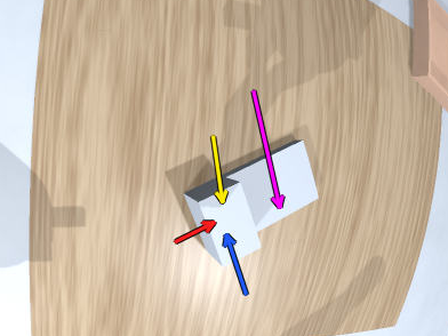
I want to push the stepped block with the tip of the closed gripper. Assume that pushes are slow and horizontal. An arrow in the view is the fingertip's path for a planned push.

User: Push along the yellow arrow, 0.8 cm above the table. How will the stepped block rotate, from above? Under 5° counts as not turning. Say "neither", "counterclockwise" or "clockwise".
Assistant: counterclockwise
